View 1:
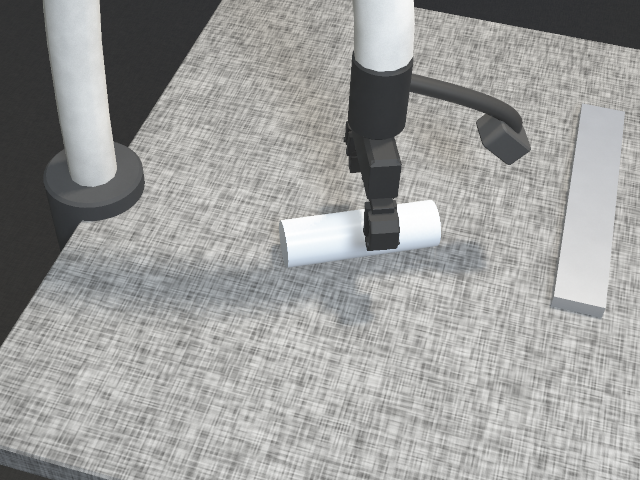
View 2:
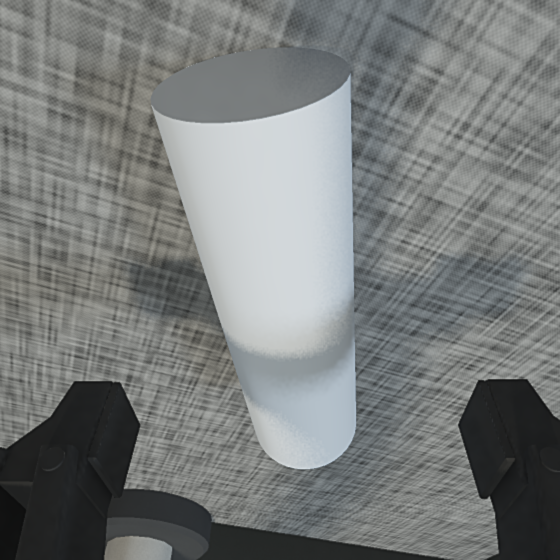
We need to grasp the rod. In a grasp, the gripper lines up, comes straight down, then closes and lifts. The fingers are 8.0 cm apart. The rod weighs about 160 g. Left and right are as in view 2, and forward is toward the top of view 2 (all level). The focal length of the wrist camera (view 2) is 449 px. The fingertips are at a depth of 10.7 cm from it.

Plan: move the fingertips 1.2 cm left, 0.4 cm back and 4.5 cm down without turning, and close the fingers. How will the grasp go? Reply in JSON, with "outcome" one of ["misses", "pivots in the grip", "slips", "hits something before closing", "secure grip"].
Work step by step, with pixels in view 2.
Open fingertips: (133, 288) and (384, 285)
Their height above the table: 1.3 cm
Way in: clear.
The fingers overlap it by 2.8 cm from their tips.
Width at the pads: 4.2 cm
Once gripped, the pads press on it head-on.
Weight: about 160 g
Center of mass: (286, 305), 0.1 cm horizontally from the middle of where it's gripped
The pads can hold that.
Answer: {"outcome": "secure grip"}
